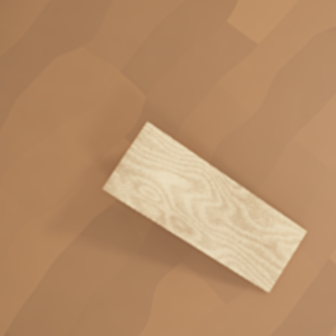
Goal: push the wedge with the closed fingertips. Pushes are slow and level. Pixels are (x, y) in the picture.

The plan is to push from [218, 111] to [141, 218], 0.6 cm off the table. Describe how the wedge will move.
It slides, and turns counterclockwise by about 40° (seen from above).
